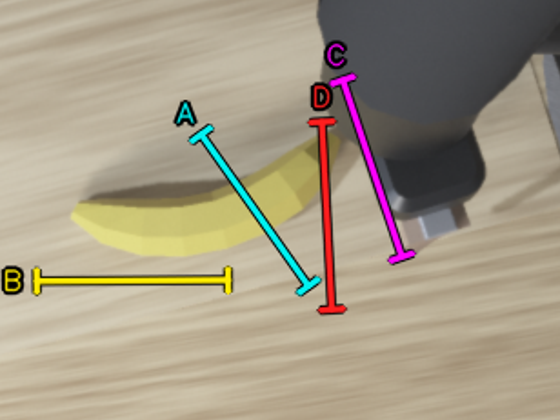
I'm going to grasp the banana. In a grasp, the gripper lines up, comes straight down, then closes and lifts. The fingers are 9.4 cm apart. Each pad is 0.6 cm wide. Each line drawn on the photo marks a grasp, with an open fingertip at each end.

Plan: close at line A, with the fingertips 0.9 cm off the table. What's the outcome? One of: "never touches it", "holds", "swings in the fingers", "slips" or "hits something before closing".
holds
